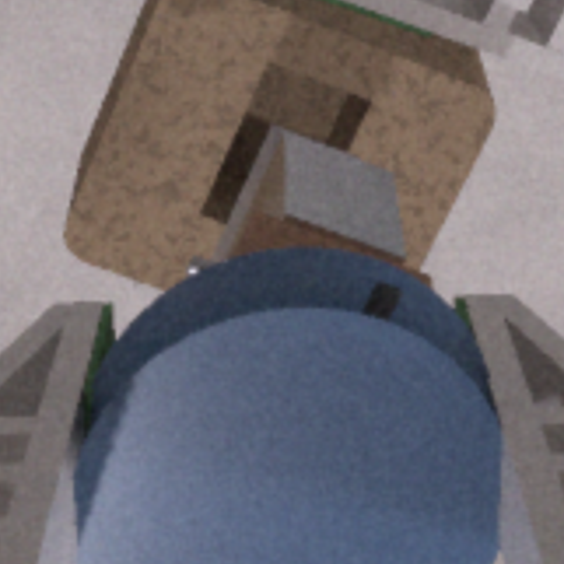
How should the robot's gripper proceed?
It's lined up and straight, so guide it straight in.
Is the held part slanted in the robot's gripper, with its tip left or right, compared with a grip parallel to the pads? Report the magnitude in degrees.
0°
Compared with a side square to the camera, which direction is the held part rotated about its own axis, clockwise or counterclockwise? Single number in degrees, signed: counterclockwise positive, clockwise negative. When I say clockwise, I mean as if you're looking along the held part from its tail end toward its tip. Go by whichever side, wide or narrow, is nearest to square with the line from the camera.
-24
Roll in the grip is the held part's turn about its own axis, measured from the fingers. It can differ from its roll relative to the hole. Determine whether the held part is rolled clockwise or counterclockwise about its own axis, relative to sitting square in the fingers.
clockwise
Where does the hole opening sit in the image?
[284, 158]
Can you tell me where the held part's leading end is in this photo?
[282, 208]
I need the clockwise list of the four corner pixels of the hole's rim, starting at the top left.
[268, 61], [372, 101], [299, 251], [198, 214]
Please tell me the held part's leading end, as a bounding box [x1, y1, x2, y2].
[211, 125, 355, 288]
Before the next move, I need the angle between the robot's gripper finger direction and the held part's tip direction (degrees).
8°
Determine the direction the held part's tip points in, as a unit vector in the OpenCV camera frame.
[-0.01, -0.41, 0.91]
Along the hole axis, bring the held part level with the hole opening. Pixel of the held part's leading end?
[281, 162]
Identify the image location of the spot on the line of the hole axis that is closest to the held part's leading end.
[285, 205]
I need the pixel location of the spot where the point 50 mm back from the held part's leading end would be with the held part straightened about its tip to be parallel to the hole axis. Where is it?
[288, 484]
